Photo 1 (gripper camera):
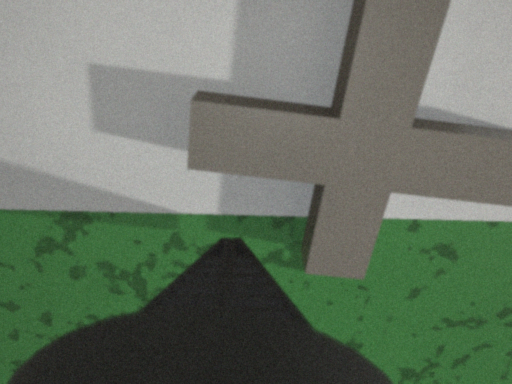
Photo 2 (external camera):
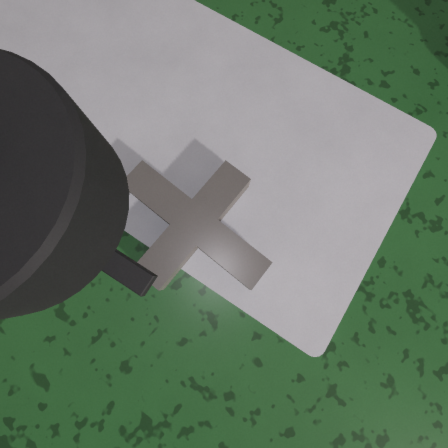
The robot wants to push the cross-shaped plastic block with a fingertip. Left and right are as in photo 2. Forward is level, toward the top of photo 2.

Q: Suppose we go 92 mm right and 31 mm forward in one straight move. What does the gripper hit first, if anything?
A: The cross-shaped plastic block
